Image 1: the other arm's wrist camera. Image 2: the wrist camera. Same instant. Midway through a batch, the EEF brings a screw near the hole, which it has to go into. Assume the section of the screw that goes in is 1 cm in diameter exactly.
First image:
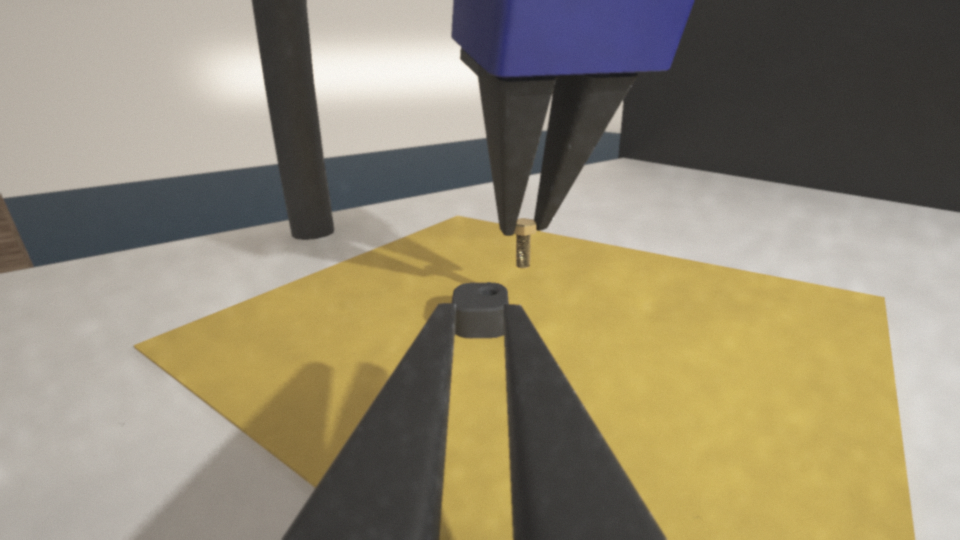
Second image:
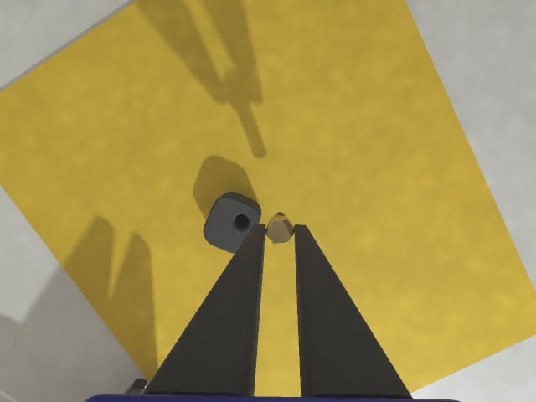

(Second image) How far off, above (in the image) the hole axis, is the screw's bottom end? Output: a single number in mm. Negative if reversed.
5.2

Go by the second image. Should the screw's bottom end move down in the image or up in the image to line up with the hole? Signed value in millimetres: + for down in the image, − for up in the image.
5.2

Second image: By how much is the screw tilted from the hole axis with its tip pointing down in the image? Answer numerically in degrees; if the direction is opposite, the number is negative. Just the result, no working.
0

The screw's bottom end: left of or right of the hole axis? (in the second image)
Right

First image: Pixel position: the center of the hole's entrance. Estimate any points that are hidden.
[488, 290]

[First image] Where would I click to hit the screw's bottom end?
[522, 265]

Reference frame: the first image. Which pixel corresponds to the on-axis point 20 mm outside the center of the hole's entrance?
[488, 262]

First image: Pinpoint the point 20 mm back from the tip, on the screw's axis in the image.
[523, 238]

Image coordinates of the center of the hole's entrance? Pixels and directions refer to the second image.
[241, 222]

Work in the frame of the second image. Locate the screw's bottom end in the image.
[279, 218]

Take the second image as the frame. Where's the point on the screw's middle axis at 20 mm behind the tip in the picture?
[280, 226]

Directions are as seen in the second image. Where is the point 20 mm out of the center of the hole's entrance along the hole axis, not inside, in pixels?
[237, 230]

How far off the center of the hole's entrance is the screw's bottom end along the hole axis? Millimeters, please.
10.0 mm

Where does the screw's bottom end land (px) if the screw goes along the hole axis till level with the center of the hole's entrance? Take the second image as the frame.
[280, 215]

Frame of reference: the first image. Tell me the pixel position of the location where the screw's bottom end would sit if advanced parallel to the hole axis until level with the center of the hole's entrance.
[522, 279]
